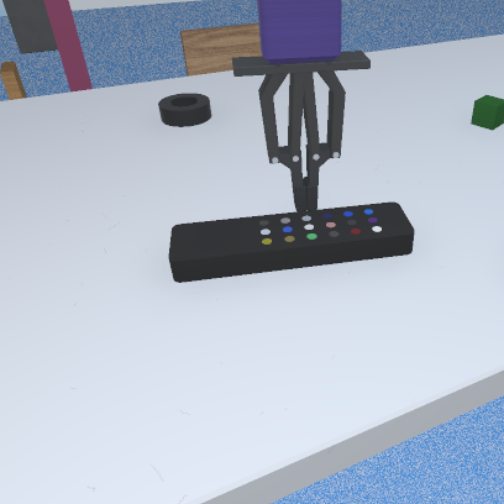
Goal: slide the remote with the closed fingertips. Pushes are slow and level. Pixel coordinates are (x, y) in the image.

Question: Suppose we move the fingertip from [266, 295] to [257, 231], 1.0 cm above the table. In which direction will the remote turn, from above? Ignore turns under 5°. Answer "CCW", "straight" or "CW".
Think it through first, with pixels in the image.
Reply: In the image, it goes mostly up.
The center of mass is at [293, 239].
The push's line passes left of the center of mass.
Pushing up, left of the center of mass, turns it clockwise.
Answer: CW
